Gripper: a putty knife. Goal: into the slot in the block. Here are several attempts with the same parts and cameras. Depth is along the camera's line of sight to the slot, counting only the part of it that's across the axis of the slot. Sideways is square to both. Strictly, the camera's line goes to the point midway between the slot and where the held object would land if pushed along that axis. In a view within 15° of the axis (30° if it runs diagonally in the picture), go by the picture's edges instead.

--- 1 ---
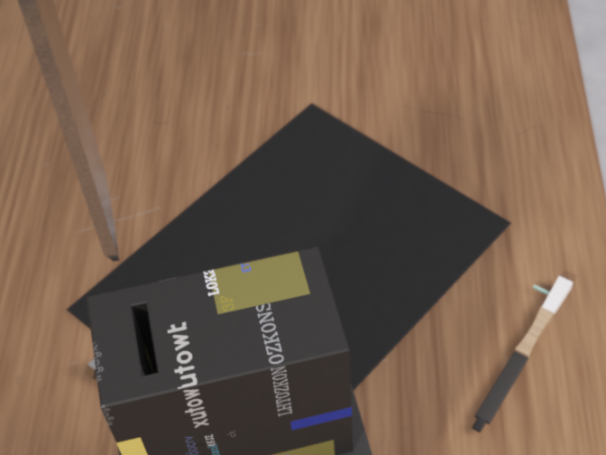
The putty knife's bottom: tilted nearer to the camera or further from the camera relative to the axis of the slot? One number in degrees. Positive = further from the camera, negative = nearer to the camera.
0.8
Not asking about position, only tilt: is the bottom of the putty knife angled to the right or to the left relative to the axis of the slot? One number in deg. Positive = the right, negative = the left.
-0.7
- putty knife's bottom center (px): (113, 241)
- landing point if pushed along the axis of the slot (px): (156, 366)

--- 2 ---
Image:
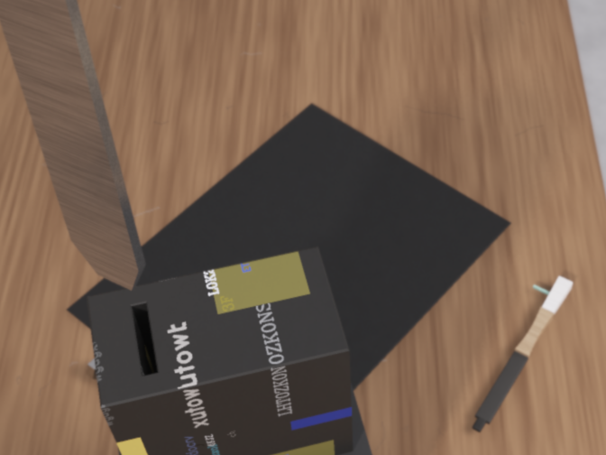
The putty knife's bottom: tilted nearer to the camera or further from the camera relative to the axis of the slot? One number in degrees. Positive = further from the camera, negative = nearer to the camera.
-9.7
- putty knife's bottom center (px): (116, 280)
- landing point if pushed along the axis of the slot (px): (139, 344)
